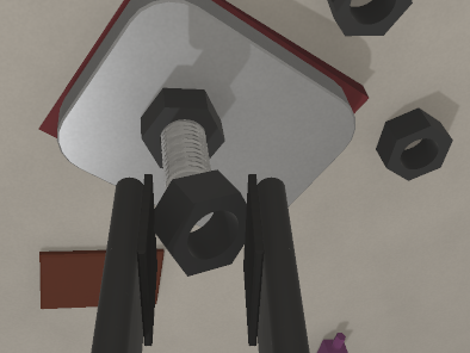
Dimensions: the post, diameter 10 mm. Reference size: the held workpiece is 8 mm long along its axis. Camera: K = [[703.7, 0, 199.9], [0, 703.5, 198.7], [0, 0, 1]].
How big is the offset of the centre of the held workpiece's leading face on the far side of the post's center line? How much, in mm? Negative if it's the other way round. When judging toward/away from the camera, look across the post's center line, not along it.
-3.0
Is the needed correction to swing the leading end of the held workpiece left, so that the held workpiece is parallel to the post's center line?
no
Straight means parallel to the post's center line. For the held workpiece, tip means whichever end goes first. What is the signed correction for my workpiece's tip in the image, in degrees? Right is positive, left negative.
23°
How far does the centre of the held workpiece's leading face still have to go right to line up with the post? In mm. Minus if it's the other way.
0.1
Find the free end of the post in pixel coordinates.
(189,189)
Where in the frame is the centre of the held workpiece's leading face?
(191,210)
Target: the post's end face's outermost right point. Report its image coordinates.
(213,186)
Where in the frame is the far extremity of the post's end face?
(191,207)
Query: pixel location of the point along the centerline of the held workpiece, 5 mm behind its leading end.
(204,224)
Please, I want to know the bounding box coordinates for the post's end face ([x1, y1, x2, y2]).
[165, 170, 213, 207]
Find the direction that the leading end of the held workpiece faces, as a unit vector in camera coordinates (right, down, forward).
[-0.47, -0.52, 0.72]
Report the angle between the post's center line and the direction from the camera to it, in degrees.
39 deg
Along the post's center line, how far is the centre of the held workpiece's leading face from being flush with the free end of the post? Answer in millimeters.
9.9 mm
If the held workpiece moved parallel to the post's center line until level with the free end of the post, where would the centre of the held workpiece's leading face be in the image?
(187,177)
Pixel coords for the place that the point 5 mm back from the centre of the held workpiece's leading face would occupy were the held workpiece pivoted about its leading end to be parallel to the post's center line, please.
(193,227)
